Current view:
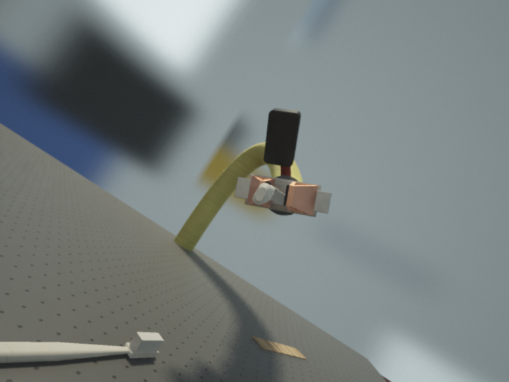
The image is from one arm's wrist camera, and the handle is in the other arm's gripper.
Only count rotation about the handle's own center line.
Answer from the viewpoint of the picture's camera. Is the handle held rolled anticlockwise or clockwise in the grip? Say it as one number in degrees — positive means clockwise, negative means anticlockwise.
21
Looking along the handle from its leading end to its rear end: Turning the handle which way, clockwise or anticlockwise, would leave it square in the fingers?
Anticlockwise
